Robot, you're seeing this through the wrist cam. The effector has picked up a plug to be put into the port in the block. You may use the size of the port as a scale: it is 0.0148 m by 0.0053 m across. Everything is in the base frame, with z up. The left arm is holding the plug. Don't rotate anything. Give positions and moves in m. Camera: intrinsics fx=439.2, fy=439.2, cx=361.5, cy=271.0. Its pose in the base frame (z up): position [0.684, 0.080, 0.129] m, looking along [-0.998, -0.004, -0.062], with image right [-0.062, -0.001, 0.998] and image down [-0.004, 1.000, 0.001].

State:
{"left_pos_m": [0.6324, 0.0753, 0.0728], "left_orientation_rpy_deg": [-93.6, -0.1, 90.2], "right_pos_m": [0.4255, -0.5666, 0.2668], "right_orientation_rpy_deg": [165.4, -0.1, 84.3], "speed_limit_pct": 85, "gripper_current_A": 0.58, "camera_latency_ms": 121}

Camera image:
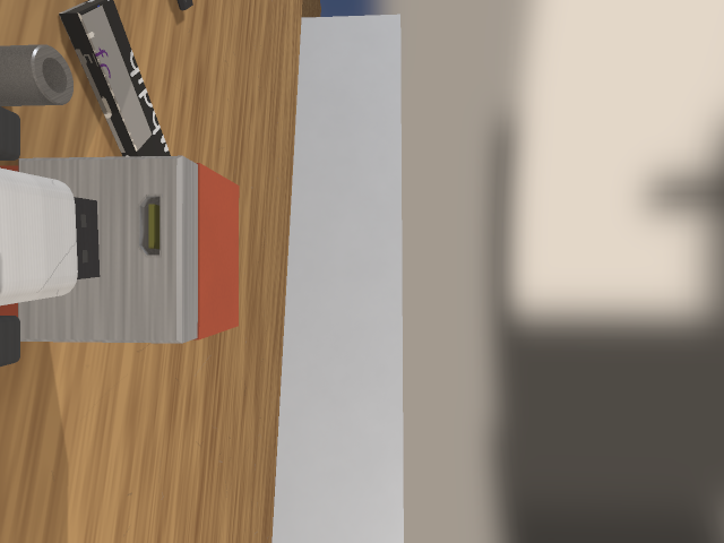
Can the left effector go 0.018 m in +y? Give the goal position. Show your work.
Now at [0.6324, 0.0753, 0.0728]
Move by [0.0000, 0.0180, 0.0000]
x: 0.6324 + 0.0000 = 0.6324
y: 0.0753 + 0.0180 = 0.0933
z: 0.0728 + 0.0000 = 0.0728
Final answer: [0.6324, 0.0933, 0.0728]
